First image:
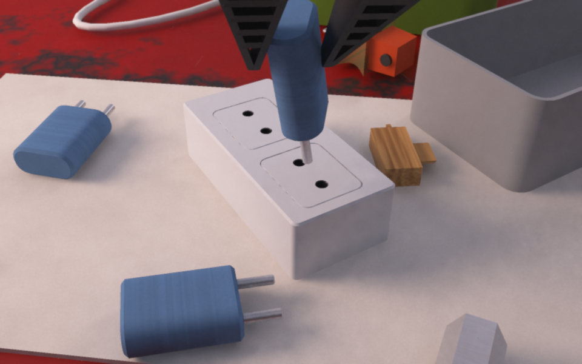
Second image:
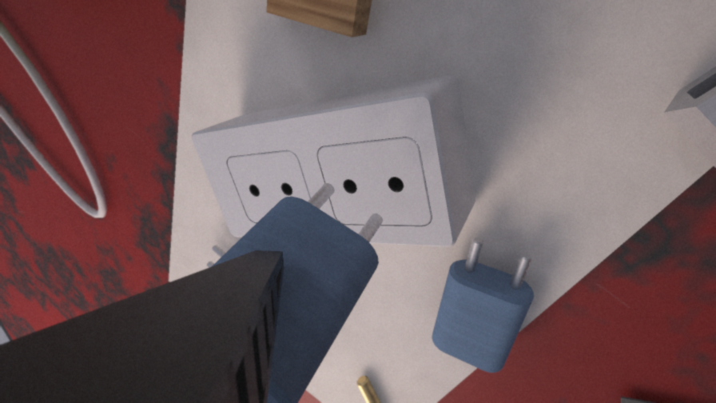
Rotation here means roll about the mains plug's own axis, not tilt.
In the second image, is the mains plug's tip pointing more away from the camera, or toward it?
away

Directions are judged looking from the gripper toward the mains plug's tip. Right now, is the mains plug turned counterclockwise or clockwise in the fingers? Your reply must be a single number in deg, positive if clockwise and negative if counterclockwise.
26
